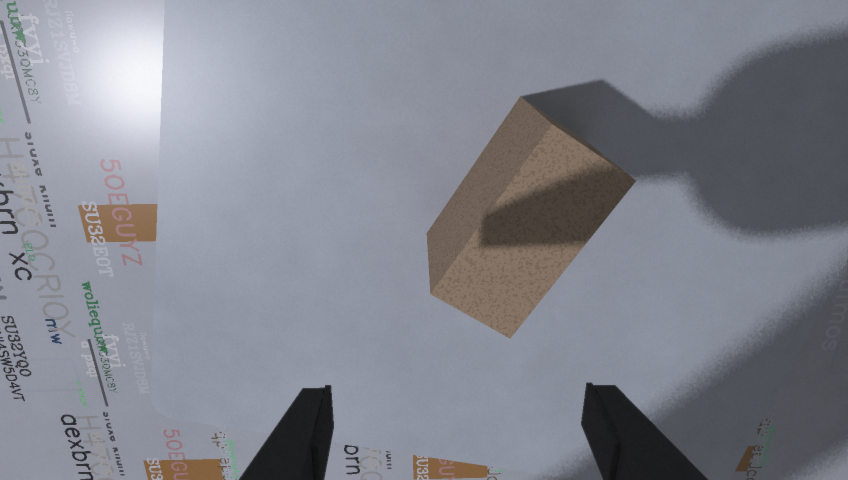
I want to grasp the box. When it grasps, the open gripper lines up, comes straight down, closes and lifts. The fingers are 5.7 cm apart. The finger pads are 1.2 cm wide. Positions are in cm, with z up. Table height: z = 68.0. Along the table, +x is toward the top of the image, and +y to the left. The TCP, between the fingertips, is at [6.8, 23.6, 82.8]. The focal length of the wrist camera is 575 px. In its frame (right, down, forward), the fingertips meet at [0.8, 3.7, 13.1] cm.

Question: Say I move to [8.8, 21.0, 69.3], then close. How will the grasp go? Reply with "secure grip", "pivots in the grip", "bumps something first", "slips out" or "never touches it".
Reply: bumps something first

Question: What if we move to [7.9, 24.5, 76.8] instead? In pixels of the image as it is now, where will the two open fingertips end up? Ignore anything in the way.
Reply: [327, 256] and [507, 255]

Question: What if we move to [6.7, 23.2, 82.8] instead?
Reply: [351, 410] and [600, 408]
